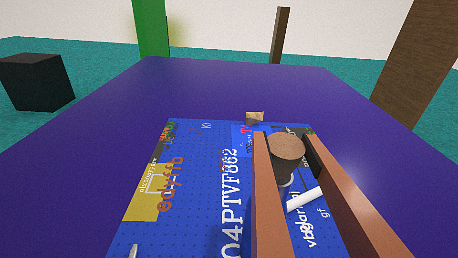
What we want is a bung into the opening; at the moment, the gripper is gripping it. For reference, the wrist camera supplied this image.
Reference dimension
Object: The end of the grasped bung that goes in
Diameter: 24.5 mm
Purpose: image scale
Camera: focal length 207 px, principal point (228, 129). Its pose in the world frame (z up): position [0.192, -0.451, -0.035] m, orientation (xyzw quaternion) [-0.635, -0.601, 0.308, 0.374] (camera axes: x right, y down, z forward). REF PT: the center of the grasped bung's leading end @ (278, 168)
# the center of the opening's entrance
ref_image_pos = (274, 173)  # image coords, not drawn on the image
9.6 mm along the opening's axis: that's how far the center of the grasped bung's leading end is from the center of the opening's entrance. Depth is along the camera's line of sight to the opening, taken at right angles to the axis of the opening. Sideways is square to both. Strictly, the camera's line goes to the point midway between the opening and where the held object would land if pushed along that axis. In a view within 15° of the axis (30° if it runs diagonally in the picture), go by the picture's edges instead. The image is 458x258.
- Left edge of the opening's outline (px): (259, 168)
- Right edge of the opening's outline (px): (291, 178)
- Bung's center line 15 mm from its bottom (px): (282, 154)
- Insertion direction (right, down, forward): [-0.06, 0.85, 0.53]
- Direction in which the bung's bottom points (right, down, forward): [-0.05, 0.77, 0.63]
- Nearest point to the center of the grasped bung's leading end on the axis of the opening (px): (277, 163)
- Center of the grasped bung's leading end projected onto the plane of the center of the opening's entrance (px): (275, 178)
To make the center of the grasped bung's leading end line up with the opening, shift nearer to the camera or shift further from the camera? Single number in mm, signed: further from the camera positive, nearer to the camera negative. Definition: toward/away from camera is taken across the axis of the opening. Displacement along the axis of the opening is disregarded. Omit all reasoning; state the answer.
4.8
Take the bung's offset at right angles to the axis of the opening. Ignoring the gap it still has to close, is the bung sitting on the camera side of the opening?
Yes
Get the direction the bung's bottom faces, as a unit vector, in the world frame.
[-0.13, 0.02, -0.99]
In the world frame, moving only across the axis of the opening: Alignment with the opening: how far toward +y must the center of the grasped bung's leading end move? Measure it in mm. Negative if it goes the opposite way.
0.9
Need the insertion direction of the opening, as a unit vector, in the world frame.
[0.00, 0.00, -1.00]
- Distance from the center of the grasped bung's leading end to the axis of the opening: 5.0 mm
